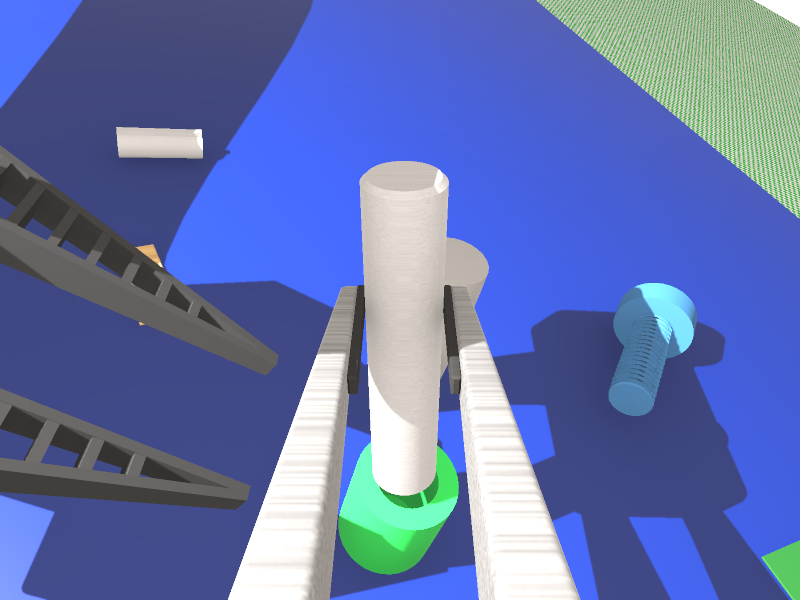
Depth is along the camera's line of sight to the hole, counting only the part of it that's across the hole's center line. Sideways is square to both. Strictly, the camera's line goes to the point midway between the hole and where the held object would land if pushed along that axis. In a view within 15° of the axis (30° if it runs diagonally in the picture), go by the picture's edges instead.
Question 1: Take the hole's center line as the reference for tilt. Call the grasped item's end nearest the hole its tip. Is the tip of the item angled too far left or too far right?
Too far right

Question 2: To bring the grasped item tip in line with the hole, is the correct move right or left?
right

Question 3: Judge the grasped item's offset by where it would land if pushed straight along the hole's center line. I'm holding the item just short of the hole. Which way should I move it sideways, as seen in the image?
Right.

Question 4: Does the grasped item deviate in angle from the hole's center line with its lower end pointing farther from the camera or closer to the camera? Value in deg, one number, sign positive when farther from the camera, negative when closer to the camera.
-5

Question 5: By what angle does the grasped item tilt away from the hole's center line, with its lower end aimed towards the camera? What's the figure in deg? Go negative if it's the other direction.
5

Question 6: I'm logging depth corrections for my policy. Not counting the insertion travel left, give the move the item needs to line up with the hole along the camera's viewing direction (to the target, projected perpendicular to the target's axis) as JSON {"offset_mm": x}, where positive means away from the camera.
{"offset_mm": 1.2}

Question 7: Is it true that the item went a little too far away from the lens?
No
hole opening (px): [407, 478]
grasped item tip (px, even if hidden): [404, 471]
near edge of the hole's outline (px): [395, 504]
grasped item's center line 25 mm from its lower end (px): [404, 415]
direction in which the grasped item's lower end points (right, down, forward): [0.00, 0.83, 0.56]
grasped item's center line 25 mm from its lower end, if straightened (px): [424, 429]
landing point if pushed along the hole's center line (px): [401, 478]
